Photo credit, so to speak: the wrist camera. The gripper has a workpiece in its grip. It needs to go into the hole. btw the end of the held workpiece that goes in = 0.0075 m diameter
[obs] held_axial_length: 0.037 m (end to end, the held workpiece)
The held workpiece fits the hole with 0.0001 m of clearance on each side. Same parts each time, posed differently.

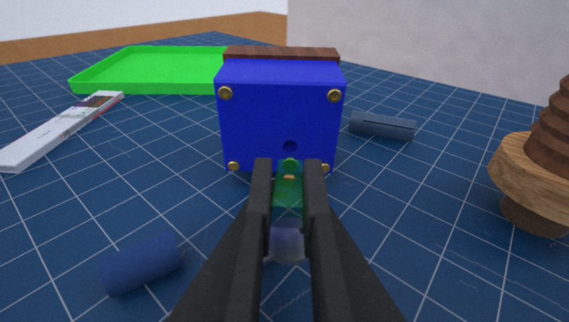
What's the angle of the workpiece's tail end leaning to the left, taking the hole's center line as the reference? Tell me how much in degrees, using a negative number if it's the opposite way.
+3
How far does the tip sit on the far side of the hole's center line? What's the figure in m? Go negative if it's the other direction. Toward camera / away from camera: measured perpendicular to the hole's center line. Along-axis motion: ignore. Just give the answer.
0.000
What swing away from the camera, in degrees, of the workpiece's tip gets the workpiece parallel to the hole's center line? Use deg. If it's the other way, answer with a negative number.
0
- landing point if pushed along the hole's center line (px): (290, 146)

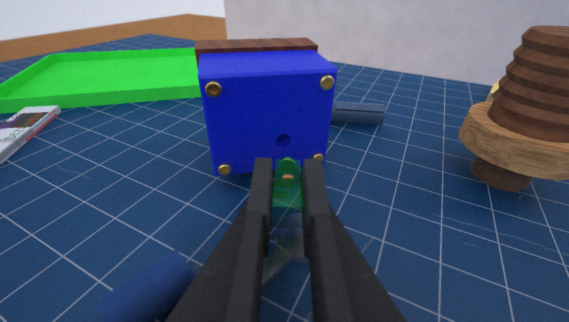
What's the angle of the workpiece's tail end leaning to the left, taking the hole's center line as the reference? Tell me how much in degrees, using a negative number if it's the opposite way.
+13
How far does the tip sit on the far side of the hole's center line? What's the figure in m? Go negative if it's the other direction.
+0.005
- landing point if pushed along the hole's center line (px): (283, 149)

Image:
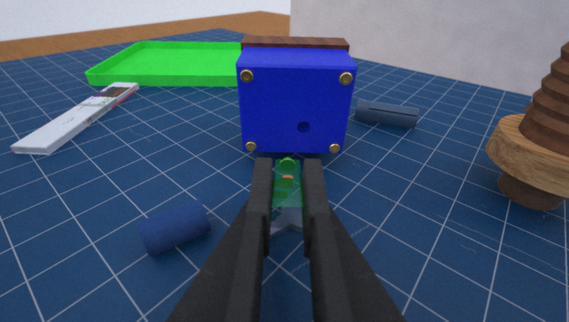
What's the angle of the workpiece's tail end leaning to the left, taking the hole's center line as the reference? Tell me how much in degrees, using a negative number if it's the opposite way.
0
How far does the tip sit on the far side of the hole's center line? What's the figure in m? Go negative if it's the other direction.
+0.002
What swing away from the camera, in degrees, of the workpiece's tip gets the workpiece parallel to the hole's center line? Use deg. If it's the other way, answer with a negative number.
0
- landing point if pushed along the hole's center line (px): (287, 130)

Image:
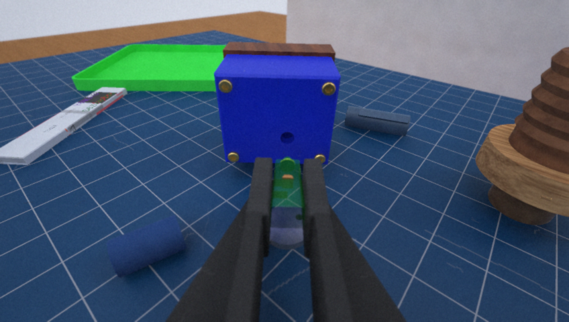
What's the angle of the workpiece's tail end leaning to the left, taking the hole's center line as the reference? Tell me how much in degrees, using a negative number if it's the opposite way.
0
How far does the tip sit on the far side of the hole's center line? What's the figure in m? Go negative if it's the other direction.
0.000
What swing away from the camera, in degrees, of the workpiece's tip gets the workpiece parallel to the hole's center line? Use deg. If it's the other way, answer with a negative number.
0
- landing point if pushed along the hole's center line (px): (287, 138)

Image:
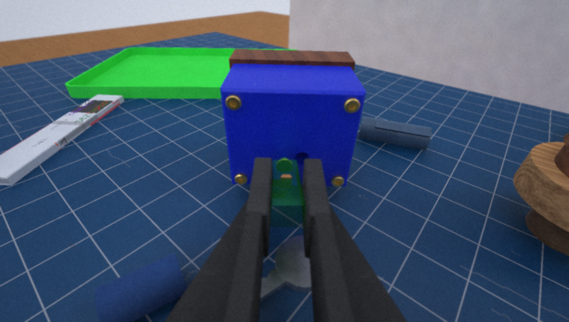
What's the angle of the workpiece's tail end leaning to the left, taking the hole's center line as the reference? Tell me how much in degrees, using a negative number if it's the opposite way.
-3
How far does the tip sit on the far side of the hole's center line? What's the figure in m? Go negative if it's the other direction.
0.000
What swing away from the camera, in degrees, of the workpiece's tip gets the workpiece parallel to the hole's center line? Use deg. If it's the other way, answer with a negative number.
-1
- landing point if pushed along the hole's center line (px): (284, 160)

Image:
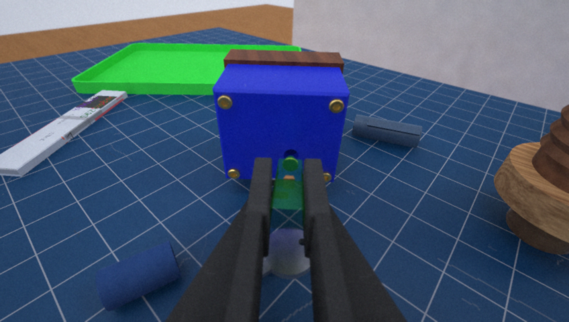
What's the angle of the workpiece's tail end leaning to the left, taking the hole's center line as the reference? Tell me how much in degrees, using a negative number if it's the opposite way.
+1
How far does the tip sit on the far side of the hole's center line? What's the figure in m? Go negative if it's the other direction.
-0.003
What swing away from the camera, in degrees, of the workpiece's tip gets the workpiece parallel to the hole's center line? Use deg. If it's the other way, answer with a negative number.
+1
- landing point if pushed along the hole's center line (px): (290, 150)

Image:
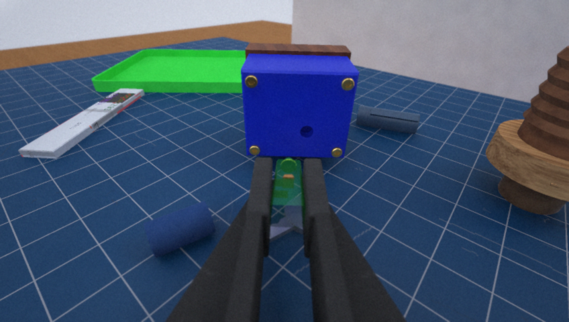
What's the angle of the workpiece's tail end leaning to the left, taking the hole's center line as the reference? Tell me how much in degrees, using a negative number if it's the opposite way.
+1
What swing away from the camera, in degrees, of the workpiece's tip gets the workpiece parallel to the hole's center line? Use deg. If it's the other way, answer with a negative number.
0
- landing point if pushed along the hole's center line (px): (288, 131)

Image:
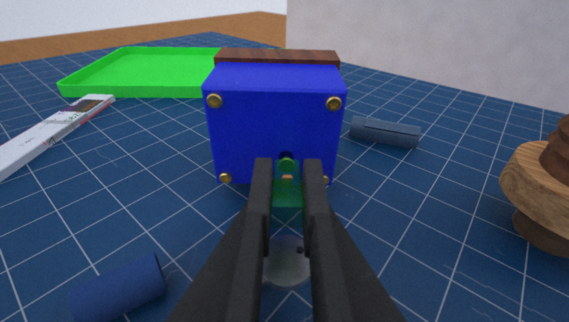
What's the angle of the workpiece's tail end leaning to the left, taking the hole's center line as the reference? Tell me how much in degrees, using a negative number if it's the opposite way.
-1
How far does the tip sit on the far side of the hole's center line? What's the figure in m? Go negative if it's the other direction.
+0.001
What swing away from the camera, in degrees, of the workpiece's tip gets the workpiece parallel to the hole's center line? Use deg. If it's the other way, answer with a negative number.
0
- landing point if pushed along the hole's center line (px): (286, 159)
